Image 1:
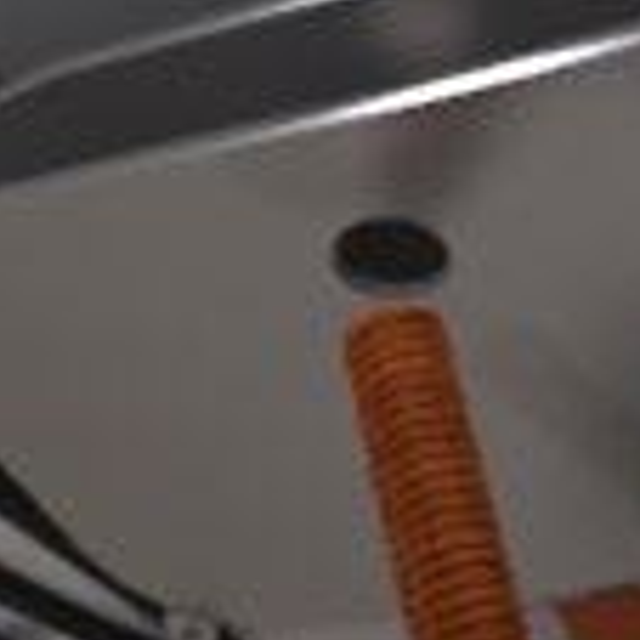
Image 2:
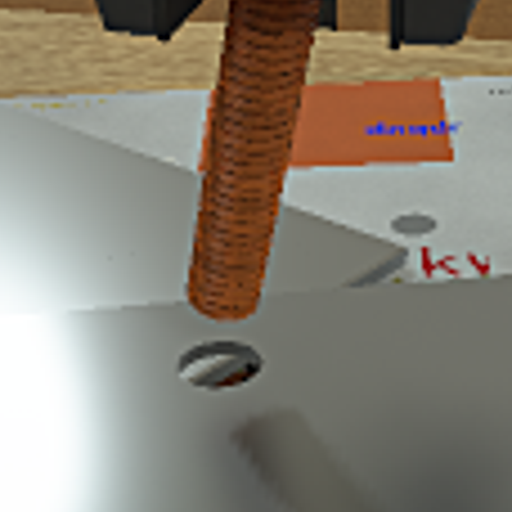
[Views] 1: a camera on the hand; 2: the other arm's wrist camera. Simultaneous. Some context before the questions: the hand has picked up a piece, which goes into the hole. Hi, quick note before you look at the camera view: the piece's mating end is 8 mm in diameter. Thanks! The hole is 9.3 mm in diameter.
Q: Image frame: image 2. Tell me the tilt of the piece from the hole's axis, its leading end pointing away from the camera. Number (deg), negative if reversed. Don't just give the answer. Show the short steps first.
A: If it were straight, the piece would be seen about 60° from end-on
It's seen about 47° from end-on
Its rear end leans 60 - 47 = 13° nearer to the camera, so its leading end points further from the camera
Answer: +13
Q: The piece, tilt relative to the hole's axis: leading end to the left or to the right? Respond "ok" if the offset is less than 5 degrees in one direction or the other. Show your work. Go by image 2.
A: Leading end at (222, 297)
30 mm back along its center line: (266, 50)
If it were straight, that would be at (197, 11)
The difference has a component of 63.7 px to the right
At about 11.05 px/mm, that's 63.7 / 11.05 = 5.8 mm
Its rear end leans asin(5.8 / 30) = 11° that way, so its leading end points to the left
Answer: Left
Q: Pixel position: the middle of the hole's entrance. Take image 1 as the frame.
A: (391, 260)
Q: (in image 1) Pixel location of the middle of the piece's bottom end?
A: (393, 332)
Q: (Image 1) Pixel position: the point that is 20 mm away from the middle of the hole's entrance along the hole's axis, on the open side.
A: (368, 468)
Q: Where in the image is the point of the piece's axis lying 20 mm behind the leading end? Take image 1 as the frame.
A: (454, 578)
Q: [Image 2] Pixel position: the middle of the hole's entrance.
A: (219, 364)
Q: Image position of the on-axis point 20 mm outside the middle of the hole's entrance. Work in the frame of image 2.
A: (203, 194)
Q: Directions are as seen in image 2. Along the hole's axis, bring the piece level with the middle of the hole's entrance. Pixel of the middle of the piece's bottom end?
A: (228, 361)
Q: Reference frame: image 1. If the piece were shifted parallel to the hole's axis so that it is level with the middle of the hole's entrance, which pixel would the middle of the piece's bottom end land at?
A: (401, 255)
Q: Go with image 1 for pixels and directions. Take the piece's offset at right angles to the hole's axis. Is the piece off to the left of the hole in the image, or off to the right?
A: It's off to the right.
